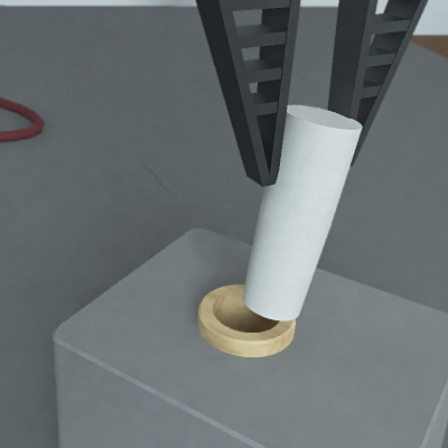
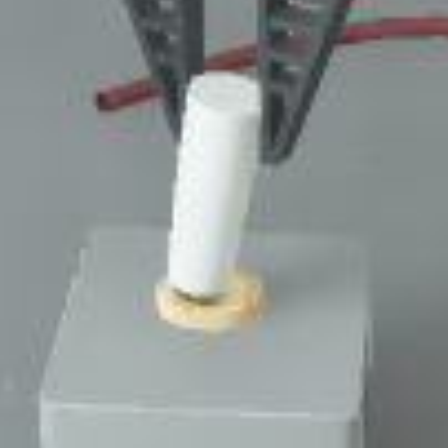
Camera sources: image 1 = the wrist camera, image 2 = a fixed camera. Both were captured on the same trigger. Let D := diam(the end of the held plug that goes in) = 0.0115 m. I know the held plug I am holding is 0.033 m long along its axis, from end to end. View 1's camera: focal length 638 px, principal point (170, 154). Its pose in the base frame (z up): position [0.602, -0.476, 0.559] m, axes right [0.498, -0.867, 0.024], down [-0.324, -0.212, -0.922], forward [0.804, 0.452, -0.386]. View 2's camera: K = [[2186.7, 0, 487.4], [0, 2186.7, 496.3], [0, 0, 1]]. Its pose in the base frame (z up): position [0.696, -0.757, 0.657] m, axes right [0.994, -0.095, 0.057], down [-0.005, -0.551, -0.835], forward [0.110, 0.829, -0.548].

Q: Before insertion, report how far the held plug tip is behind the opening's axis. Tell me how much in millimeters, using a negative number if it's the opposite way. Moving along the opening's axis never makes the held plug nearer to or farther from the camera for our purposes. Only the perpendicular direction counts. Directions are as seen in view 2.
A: -4.8
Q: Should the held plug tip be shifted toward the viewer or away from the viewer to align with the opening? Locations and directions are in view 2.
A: away
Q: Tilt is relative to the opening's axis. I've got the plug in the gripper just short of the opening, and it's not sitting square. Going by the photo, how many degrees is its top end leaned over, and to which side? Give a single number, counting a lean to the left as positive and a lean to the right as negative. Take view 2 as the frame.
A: -9°
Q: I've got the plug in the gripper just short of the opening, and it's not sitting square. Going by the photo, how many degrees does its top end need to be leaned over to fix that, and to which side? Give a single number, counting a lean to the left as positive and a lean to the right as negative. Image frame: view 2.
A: 9°
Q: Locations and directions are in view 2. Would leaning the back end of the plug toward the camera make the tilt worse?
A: Yes
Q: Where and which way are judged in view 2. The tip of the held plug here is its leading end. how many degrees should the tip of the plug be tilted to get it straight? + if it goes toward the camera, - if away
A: +6°
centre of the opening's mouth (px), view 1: (246, 310)
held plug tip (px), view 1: (271, 303)
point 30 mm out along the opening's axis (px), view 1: (260, 154)
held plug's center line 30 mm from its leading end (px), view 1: (317, 136)
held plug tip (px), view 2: (199, 277)
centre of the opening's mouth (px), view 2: (210, 287)
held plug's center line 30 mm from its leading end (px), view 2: (226, 112)
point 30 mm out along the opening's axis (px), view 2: (207, 114)
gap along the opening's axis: 4.3 mm
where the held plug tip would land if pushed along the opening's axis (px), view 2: (199, 301)
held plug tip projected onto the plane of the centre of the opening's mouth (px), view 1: (268, 324)
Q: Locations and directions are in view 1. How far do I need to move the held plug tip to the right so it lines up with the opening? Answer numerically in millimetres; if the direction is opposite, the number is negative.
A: -4.0
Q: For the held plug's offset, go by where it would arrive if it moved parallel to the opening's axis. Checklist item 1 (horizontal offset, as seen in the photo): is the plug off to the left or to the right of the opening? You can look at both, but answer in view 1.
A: Right
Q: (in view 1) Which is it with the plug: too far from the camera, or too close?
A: Too close to the camera, 3.1 mm.
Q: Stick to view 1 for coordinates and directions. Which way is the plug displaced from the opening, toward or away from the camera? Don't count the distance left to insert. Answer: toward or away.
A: toward
